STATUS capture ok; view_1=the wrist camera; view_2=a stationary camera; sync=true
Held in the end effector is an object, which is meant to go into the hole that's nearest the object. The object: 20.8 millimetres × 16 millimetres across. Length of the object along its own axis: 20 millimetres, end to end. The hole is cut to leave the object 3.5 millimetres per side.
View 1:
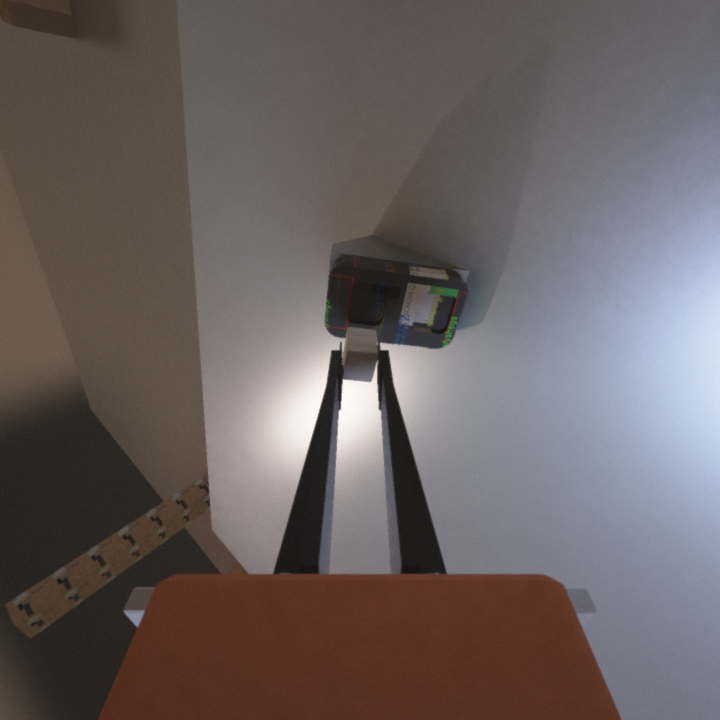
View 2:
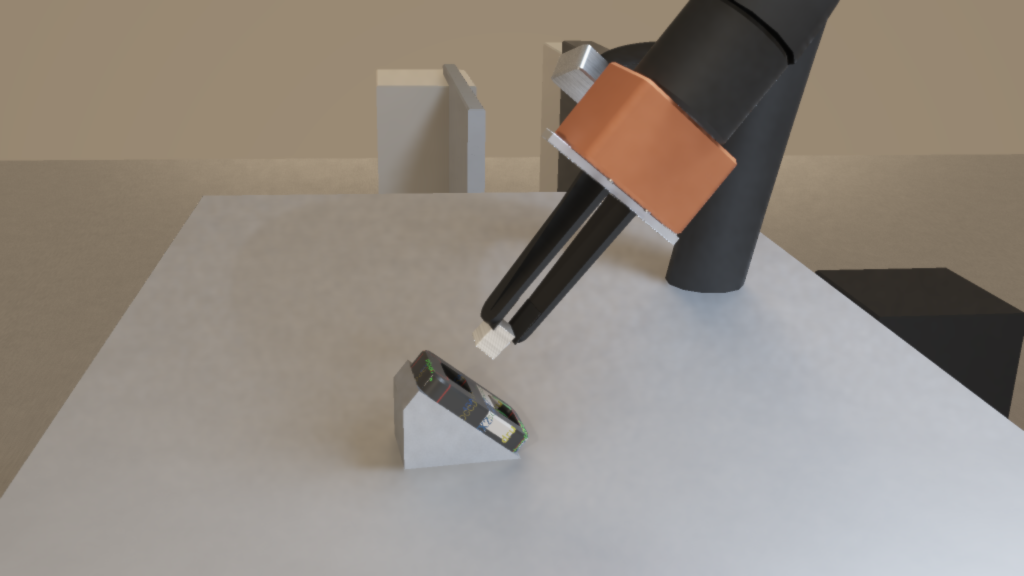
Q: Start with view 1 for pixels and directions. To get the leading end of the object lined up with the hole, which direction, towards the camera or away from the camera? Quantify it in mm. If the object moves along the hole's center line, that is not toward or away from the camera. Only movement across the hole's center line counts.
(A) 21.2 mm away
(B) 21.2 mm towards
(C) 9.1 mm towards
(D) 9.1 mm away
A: C
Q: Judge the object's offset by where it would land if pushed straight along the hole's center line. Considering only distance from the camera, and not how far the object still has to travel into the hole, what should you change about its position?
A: Move it closer to the camera
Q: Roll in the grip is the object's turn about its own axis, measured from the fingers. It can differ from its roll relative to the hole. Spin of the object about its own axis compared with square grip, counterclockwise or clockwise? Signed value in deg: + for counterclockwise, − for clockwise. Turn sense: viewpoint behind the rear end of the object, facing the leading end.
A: -9
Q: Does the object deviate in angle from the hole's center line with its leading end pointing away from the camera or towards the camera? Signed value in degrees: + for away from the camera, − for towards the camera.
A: -5
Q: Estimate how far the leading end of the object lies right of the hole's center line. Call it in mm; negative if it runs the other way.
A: -4.8
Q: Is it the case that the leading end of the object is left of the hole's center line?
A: Yes
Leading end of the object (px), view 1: x=359, y=343
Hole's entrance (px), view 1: x=366, y=304
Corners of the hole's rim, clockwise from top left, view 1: x=351, y=281, x=389, y=286, x=381, y=326, x=345, y=322
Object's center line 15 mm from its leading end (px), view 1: x=359, y=360
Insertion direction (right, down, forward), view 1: [0.00, -0.57, 0.82]
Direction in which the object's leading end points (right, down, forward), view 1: [-0.03, -0.65, 0.76]
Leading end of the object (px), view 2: x=482, y=346
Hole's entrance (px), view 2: x=456, y=377
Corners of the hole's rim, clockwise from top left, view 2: x=439, y=360, x=465, y=378, x=473, y=395, x=446, y=376
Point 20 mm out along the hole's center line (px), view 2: x=474, y=354
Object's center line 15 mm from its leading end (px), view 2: x=498, y=329
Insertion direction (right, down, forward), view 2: [-0.62, 0.77, 0.11]
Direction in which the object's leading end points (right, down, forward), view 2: [-0.67, 0.72, 0.17]
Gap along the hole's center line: 29.1 mm
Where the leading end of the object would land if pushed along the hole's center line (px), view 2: x=454, y=380
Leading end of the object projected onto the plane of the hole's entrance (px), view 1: x=359, y=318
